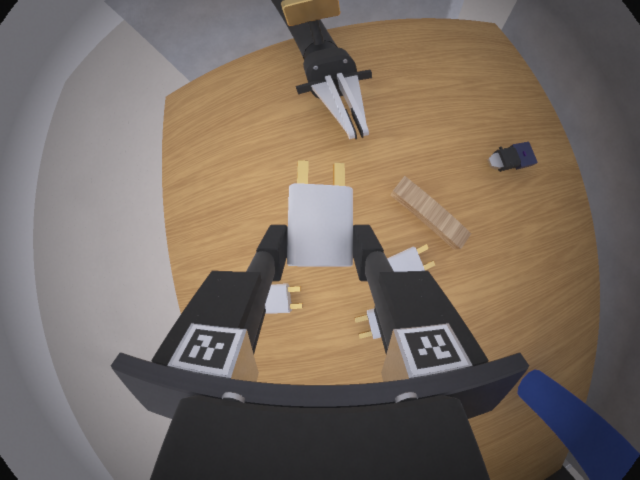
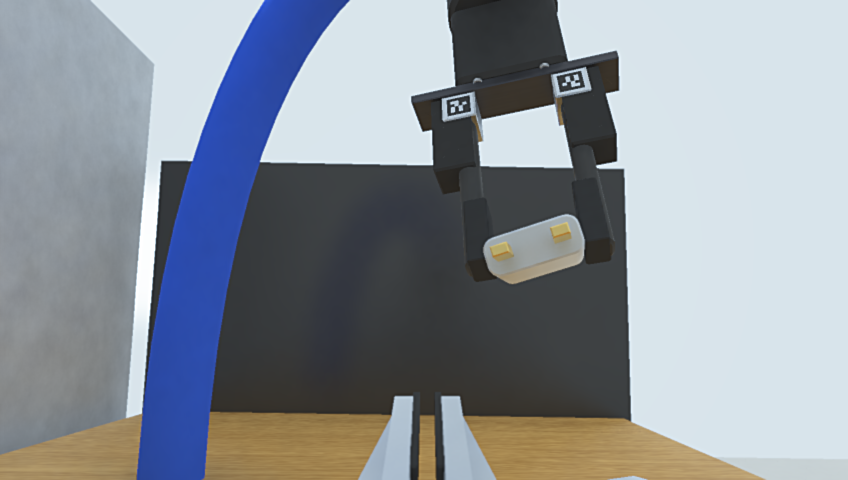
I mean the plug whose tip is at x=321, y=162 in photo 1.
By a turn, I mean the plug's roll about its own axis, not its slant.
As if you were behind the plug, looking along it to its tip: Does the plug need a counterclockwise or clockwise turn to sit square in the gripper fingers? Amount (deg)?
counterclockwise, 8°
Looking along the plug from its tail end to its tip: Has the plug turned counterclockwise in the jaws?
no
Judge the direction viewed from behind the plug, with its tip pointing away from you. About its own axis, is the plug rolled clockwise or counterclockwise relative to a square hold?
clockwise
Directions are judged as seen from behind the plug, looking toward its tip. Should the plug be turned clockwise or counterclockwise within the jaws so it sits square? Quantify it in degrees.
counterclockwise, 8°
